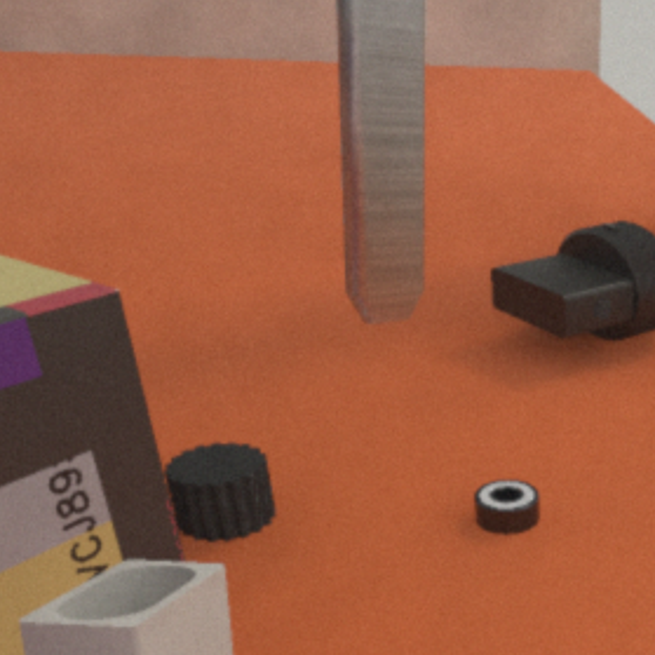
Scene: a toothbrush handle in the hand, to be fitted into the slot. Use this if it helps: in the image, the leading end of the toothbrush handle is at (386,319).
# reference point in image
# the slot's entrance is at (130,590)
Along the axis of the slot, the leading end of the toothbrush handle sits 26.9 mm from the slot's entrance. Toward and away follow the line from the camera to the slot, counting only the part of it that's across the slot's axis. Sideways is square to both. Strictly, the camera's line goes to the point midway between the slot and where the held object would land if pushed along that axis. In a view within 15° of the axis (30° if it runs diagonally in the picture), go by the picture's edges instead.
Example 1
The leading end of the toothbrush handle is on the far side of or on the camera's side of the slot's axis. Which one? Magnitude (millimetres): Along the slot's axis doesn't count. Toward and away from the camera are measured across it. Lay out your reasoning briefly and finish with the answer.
Leading end at (386,319), slot at (130,590)
Gap along the axis ≈ 26.9 mm
Pushed straight in, it lands at (395,512)
Its miss has a component of 58.2 px away from the camera
Scale that way ≈ 2.31 px/mm
Offset = 58.2 / 2.31 = 25.2 mm
Answer: far side, 25.2 mm

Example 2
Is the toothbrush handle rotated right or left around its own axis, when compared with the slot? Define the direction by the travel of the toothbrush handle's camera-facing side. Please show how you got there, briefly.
Across its leading end, its midline runs from (364,322) to (408,317)
Matched to the slot, that would run from (379,325) to (394,314)
So it's rolled about 37° left
Answer: left

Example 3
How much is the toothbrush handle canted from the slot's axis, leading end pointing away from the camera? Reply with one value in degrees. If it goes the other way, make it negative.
10
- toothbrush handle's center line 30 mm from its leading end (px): (383,75)
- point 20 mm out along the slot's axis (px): (107,406)
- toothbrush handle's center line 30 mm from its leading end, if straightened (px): (376,76)
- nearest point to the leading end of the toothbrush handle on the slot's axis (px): (98,338)
